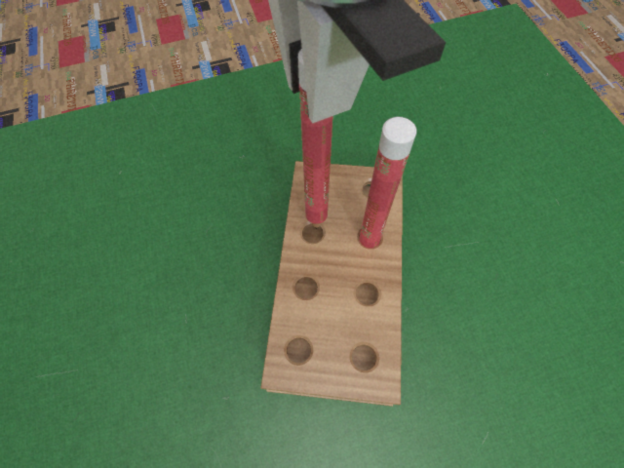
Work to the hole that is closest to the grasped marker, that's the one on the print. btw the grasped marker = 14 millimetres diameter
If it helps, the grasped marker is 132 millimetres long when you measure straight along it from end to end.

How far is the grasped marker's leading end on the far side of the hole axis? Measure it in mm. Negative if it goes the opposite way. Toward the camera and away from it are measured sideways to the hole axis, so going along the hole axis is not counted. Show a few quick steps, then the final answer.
Leading end at (316, 228), hole at (312, 232)
Gap along the axis ≈ 1.9 mm
Pushed straight in, it lands at (316, 229)
Its miss has a component of 2.7 px farther from the camera
Scale that way ≈ 1.33 px/mm
Offset = 2.7 / 1.33 = 2.0 mm
Answer: +2.0

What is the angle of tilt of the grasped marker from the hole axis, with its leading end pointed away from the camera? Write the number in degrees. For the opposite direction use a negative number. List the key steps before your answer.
Leading end at (316, 228)
50 mm back along its center line: (316, 184)
If it were straight, that would be at (315, 187)
The difference has a component of 3.0 px farther from the camera
At about 1.53 px/mm, that's 3.0 / 1.53 = 2.0 mm
Its back end leans asin(2.0 / 50) = 2° that way, so its leading end points closer to the camera
Answer: -2

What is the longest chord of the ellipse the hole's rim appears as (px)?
21 px

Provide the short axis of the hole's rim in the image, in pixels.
19 px

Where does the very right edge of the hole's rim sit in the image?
(323, 231)

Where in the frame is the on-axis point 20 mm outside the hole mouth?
(312, 218)

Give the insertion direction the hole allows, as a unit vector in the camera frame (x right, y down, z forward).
[0.02, 0.43, 0.90]

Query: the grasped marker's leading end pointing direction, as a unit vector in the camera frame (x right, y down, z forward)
[0.01, 0.47, 0.88]

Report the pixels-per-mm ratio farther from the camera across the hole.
1.3

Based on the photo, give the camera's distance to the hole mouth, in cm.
25.7 cm

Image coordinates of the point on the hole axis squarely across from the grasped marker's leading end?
(312, 231)
